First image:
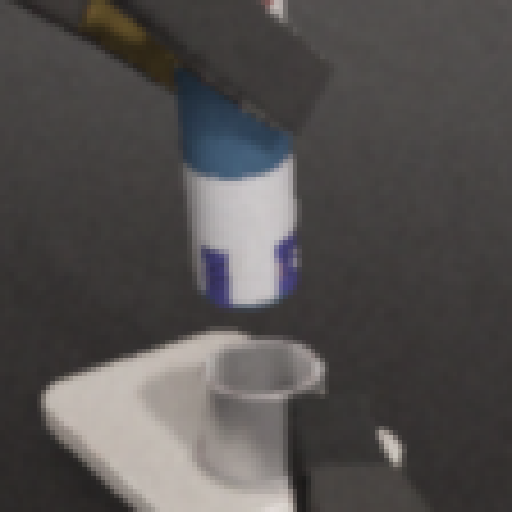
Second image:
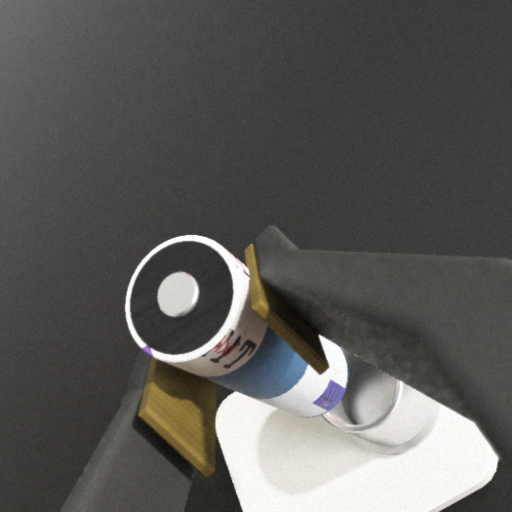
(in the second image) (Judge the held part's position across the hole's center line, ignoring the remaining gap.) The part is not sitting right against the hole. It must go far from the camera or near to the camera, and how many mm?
Near to the camera, by 2.7 mm.

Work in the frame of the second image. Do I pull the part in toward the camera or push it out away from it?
Pull it in toward the camera, 2.7 mm.

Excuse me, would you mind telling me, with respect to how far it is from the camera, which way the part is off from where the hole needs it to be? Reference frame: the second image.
Too far from the camera

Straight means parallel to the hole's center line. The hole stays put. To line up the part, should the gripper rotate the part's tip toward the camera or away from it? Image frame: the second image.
Rotate the tip 11° toward the camera.

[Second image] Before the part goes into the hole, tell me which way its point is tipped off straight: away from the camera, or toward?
Away

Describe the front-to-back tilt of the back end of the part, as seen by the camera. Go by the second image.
Leaning toward the camera

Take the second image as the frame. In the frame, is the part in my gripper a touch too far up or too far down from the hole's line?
down
